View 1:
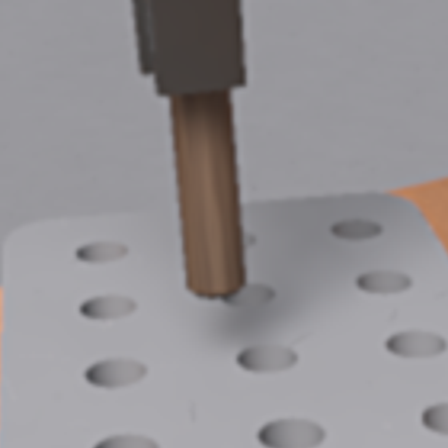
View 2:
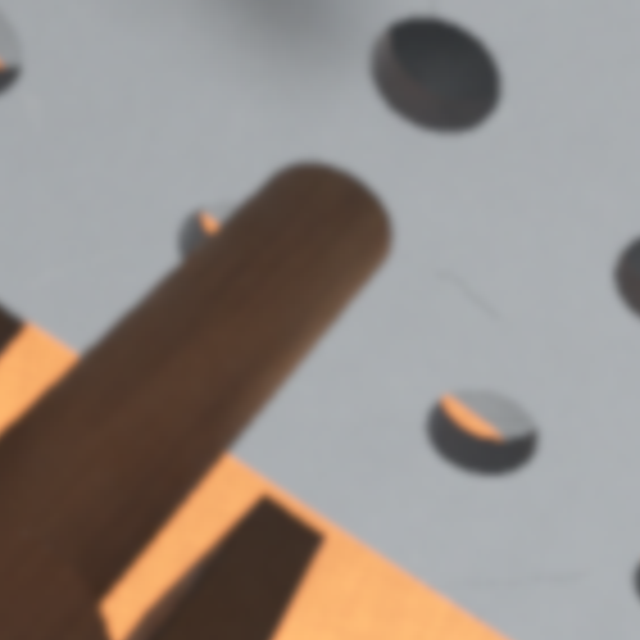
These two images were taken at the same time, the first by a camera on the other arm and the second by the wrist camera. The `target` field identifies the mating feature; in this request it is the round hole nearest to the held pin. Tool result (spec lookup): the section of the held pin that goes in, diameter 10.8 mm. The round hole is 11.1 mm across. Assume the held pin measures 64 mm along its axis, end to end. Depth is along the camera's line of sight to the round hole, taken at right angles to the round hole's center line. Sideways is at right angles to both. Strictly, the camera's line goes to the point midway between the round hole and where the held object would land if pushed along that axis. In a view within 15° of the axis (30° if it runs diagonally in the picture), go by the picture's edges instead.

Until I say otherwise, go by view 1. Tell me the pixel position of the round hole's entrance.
(267, 358)

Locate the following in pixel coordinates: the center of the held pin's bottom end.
(217, 291)

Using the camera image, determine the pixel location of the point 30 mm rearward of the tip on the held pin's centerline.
(202, 123)

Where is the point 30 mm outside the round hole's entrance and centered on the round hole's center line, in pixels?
(262, 203)

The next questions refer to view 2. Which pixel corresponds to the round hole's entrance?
(436, 76)

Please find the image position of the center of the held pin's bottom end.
(333, 215)

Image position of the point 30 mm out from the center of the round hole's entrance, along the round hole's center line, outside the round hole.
(345, 249)

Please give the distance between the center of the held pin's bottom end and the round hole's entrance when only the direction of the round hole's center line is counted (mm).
14 mm

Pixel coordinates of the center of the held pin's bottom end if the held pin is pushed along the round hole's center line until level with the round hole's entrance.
(376, 137)

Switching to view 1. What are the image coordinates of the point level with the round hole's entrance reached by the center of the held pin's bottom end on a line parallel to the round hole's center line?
(220, 363)

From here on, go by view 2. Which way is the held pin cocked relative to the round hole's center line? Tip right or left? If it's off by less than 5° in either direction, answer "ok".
Right

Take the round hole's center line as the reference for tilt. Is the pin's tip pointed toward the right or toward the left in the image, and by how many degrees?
Toward the right, 7°

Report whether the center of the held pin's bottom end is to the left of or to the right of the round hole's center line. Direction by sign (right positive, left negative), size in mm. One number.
-2

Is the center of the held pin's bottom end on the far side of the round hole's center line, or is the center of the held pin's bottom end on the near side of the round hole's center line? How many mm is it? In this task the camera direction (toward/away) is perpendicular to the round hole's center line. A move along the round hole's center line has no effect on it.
Far side, 8 mm

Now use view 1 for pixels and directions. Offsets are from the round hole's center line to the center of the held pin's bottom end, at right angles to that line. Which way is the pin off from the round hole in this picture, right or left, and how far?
Left, 8 mm

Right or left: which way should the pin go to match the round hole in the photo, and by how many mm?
Right, 8 mm

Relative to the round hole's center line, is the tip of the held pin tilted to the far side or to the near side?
Near side

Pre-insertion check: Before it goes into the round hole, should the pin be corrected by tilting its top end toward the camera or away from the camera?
Its top end should be tilted 7° toward the camera.
